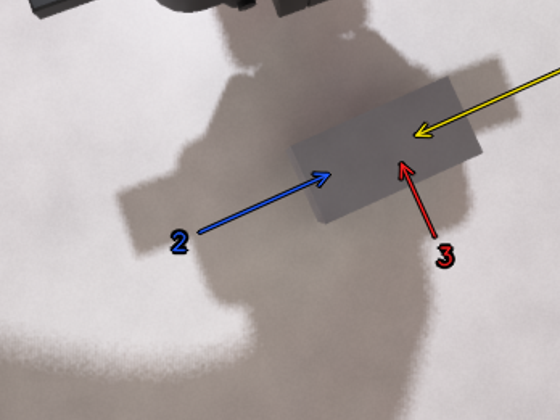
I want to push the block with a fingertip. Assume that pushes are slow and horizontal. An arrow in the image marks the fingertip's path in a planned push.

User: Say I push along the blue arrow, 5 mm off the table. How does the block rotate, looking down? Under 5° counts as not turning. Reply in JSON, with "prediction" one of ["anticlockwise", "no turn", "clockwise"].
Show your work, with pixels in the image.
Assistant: The push goes from (199, 232) to (328, 174).
In the image, it goes mostly right.
The center of mass is at (379, 151).
The push's line passes through the center of mass.
Pushing right, through the center of mass, slides it with almost no turn.
Answer: {"prediction": "no turn"}
